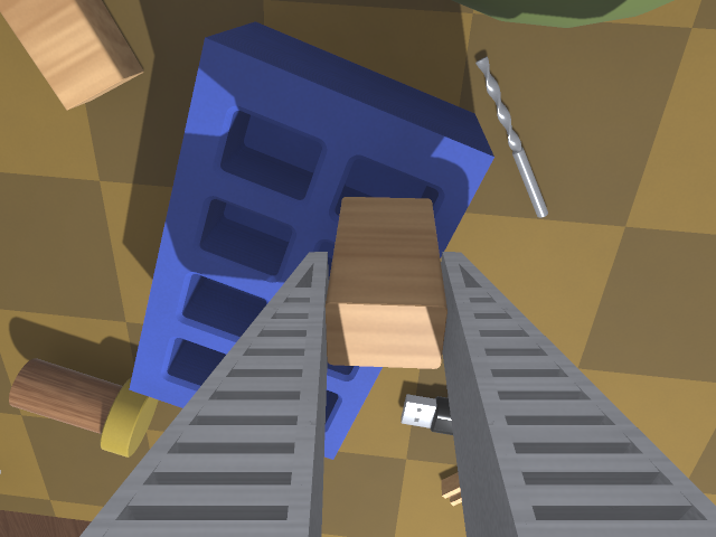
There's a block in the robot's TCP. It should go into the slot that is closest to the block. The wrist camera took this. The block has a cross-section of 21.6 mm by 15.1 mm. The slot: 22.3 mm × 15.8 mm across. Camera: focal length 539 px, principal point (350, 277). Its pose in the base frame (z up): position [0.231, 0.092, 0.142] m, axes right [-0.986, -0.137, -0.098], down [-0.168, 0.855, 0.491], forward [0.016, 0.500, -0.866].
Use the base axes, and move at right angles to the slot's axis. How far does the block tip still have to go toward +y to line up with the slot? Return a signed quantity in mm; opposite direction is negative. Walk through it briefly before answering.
Move to the right ≈ -0.6 mm, along [-1.00, -0.07, 0.00]
Move away from the viewer ≈ -4.5 mm, along [-0.07, 1.00, 0.00]
y: -0.6 × -0.07 + -4.5 × 1.0 = -4.5 mm
Answer: -4.5
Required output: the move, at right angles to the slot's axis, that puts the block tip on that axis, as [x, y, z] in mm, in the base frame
[0.9, -4.4, 0.0]
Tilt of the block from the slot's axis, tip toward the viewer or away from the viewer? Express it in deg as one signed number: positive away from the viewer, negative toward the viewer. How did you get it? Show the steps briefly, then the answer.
If it were straight, the block would be seen about 24° from end-on
It's seen about 29° from end-on
Its rear end leans 29 - 24 = 5° away from the viewer, so its tip points toward the viewer
Answer: -5
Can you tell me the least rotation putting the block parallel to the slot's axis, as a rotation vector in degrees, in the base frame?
[5, 3, 0]
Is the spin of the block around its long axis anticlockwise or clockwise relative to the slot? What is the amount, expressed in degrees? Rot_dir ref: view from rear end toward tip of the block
21° anticlockwise
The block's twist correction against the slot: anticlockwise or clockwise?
The twist correction is clockwise.
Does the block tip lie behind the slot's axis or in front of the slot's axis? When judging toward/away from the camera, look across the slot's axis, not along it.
Behind
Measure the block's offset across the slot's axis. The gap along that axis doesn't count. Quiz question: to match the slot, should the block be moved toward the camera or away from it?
Toward it
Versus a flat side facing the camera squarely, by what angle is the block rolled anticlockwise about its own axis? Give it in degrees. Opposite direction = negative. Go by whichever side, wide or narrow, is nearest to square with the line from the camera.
-1
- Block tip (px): (385, 225)
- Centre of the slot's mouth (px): (385, 204)
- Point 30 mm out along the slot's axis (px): (379, 261)
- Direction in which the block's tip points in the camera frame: [0.06, -0.57, 0.82]
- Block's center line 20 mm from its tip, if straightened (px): (382, 263)
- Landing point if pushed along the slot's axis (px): (386, 221)
